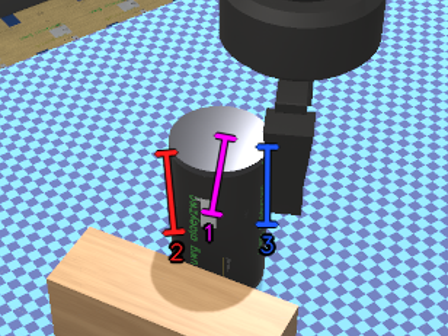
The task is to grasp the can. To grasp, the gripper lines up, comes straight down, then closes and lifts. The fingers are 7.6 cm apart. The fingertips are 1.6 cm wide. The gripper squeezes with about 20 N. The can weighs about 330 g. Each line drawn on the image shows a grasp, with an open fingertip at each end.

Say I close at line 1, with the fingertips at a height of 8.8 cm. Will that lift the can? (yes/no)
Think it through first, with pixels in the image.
Open fingertips: (211, 213) and (225, 137)
Way in: clear.
The fingers overlap it by 3.4 cm from their tips.
Width at the pads: 6.5 cm
Once gripped, the pads press on it head-on.
Weight: about 330 g
Center of mass: (218, 205), 0.0 cm horizontally from the middle of where it's gripped
The pads can hold that.
Answer: yes
